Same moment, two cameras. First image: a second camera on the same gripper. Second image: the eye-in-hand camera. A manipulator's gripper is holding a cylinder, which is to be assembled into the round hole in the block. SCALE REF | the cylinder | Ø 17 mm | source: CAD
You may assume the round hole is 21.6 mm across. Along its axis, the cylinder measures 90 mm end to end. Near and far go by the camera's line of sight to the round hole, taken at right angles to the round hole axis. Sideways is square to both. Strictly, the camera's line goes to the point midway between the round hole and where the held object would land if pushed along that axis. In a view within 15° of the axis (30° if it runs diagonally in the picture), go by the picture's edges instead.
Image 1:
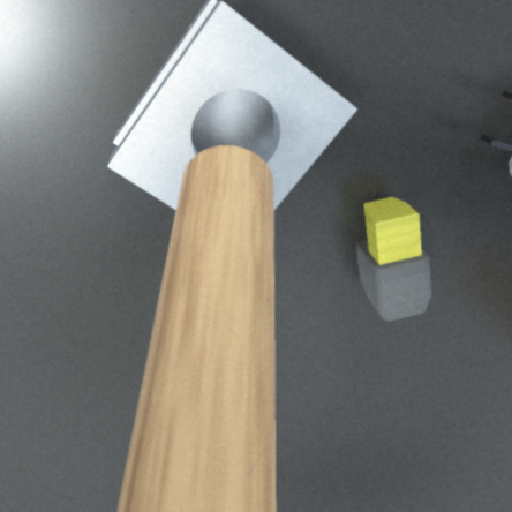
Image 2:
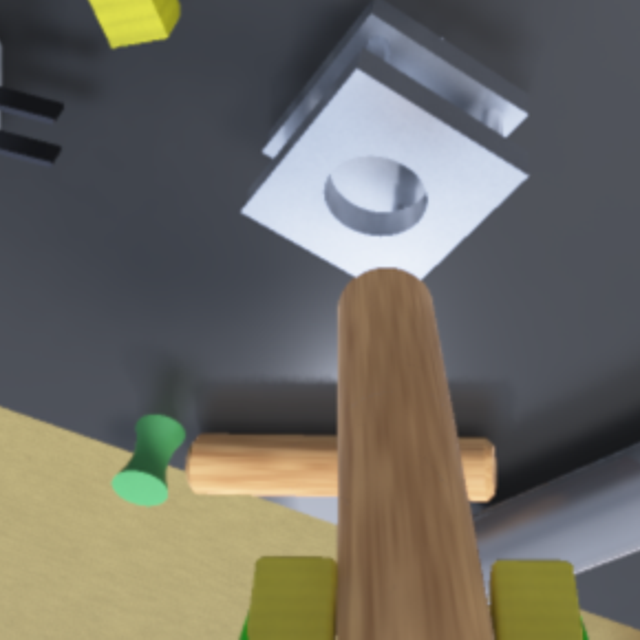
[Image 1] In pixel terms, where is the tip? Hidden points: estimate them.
(228, 177)

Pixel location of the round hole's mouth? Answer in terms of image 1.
(235, 134)

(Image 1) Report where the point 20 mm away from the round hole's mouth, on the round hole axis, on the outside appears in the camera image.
(249, 159)

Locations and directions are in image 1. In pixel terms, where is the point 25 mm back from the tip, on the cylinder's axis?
(219, 274)

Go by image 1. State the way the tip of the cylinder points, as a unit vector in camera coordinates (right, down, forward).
[0.10, -0.66, 0.75]

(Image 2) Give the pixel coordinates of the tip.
(385, 304)

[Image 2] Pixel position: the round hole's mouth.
(375, 197)

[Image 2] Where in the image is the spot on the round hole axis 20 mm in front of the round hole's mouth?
(362, 265)

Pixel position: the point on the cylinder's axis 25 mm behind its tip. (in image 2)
(392, 381)

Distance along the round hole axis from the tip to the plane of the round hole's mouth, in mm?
29.8 mm

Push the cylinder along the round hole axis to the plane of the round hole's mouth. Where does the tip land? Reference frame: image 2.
(402, 197)

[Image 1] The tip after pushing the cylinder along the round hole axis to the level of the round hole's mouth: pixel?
(212, 135)

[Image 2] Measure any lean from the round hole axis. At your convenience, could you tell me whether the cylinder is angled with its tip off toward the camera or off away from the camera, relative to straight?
Away

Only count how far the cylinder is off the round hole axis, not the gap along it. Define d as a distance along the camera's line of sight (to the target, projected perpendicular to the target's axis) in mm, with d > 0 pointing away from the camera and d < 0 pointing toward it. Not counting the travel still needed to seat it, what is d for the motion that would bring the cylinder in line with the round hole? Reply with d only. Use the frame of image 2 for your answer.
1.2

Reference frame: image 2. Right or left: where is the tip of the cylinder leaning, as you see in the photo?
left

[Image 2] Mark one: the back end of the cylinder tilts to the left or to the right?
right

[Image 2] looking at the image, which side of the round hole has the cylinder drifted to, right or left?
right

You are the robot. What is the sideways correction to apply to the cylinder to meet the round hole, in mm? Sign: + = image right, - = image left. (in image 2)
-5.4 mm
